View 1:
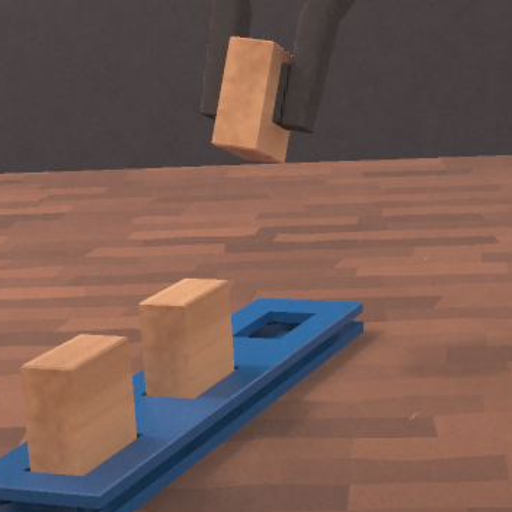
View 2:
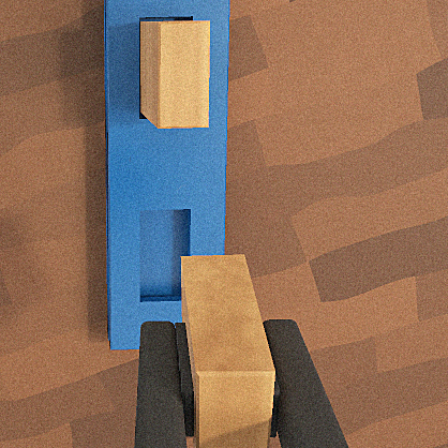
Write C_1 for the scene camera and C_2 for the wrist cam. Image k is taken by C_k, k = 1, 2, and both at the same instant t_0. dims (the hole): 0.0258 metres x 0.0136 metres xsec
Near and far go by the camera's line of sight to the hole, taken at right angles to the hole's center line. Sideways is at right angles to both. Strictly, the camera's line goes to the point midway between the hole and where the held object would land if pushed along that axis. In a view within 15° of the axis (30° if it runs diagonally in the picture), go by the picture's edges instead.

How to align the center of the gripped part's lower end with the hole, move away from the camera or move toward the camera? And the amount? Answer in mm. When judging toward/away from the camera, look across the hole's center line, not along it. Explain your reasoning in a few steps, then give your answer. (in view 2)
View 2: leading end at [211, 301], hole at [164, 256]
View 1: leading end at [248, 154], hole at [274, 324]
Let g be the gap along the axis, d the offset away from view 2's camera, and s the offset to the right in view 2
s ≈ 4.4 mm
In view 2 it looks 11.5 mm out along the axis: 0.4 g + 0.92 d - 0.03 s = 11.5
In view 1 it looks 42.9 mm out along the axis: 0.97 g + 0.26 d - 0.02 s = 42.9
Solving: g = 46.3 mm, d = -7.5 mm
Answer: away, 7.5 mm

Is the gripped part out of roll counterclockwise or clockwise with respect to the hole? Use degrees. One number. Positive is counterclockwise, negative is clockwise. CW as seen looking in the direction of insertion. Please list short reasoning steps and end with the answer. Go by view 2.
Across its leading end, its midline runs from [184, 302] to [239, 301]
Matched to the hole, that would run from [184, 300] to [239, 302]
So it's rolled about 4° counterclockwise
Answer: 4

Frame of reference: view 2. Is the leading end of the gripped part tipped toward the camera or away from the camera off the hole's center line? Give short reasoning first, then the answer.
Leading end at [211, 301]
20 mm back along its center line: [226, 388]
If it were straight, that would be at [243, 356]
The difference has a component of 26.3 px away from the camera
At about 5.59 px/mm, that's 26.3 / 5.59 = 4.7 mm
Its rear end leans asin(4.7 / 20) = 14° that way, so its leading end points toward the camera
Answer: toward

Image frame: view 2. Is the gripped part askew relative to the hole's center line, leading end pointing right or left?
right

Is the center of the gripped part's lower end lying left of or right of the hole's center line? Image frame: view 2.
right

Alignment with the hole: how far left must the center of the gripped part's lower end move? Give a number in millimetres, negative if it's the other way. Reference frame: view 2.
4.4

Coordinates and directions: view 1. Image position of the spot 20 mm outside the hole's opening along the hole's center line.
[269, 250]

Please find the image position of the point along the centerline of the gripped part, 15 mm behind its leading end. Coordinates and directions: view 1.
[258, 96]

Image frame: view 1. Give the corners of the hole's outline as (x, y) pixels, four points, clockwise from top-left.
[230, 336], [269, 311], [316, 313], [279, 339]

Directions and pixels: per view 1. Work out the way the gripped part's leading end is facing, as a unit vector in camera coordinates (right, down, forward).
[-0.17, 0.98, -0.05]

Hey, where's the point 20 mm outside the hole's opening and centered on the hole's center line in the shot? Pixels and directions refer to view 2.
[180, 287]

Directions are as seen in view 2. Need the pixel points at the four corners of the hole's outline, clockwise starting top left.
[139, 210], [190, 209], [189, 300], [139, 302]

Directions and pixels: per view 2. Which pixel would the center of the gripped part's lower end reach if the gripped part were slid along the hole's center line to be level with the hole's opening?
[166, 224]

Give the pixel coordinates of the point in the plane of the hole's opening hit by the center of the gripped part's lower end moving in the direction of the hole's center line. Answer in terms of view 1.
[259, 333]

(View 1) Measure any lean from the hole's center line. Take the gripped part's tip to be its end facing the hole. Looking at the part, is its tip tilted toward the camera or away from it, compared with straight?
toward
